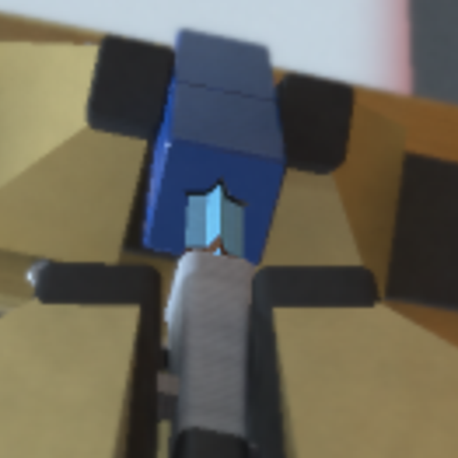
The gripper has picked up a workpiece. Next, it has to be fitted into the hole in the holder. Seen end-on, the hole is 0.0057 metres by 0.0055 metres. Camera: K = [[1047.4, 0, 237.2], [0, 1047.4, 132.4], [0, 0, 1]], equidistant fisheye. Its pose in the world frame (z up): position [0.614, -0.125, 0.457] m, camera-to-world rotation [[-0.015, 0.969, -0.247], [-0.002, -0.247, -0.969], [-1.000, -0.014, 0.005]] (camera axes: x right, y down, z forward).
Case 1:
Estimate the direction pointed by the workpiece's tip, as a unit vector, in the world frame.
[-0.61, -0.79, 0.02]
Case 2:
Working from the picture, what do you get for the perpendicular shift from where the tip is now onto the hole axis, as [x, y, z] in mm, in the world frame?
[3.7, -2.9, -0.1]
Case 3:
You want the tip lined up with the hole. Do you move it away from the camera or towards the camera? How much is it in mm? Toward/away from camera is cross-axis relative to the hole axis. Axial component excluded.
4.7 mm away
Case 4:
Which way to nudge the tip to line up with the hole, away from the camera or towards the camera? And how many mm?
4.7 mm away
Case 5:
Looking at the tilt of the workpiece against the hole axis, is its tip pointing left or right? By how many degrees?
1 degree right
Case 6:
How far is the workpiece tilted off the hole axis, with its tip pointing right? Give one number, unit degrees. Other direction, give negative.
1
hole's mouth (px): (214, 206)
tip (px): (213, 208)
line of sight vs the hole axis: 28 degrees
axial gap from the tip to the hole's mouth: 9.2 mm
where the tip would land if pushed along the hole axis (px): (213, 161)
